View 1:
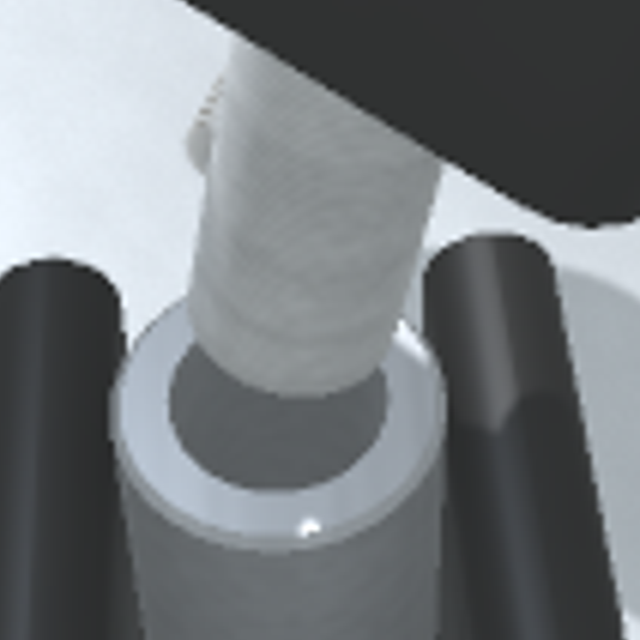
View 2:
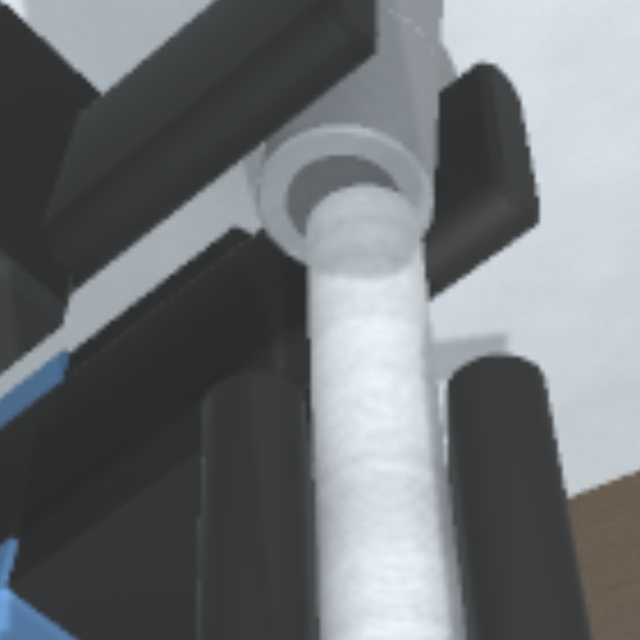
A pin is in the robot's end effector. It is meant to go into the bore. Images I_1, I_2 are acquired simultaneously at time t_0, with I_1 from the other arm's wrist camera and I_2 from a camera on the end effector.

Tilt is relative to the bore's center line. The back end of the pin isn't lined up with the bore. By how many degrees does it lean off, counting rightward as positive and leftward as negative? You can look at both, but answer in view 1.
+10°

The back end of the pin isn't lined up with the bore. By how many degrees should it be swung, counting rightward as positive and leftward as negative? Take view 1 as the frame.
-10°

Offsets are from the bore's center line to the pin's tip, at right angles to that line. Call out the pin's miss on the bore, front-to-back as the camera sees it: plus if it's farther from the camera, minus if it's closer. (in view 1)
+1.5 mm

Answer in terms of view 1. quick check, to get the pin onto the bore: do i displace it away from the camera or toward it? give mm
toward the camera, 1.5 mm
